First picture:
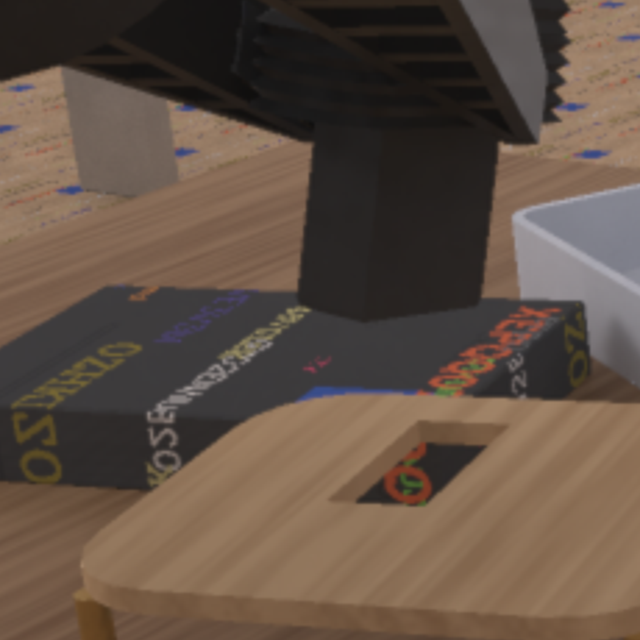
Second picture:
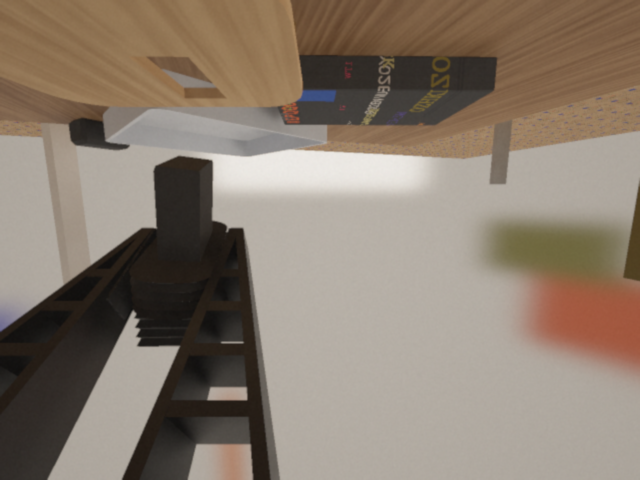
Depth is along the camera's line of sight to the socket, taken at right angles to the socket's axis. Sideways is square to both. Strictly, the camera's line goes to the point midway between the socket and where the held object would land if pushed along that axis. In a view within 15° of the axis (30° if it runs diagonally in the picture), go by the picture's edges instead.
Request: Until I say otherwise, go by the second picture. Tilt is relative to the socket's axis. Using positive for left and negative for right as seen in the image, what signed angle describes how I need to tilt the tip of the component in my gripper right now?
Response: 3°

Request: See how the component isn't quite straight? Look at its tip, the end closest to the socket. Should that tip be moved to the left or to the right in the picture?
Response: Left

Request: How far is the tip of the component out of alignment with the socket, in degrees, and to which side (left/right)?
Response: 3 degrees, right

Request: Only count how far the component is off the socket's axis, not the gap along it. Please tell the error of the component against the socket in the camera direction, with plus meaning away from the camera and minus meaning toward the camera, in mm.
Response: -3.0 mm

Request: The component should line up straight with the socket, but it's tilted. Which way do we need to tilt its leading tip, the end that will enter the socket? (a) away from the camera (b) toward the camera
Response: a

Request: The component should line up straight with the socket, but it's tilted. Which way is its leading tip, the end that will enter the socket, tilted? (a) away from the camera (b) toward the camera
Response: b

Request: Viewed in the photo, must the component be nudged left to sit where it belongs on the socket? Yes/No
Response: No

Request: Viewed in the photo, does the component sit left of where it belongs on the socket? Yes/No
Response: Yes

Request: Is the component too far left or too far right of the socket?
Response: left
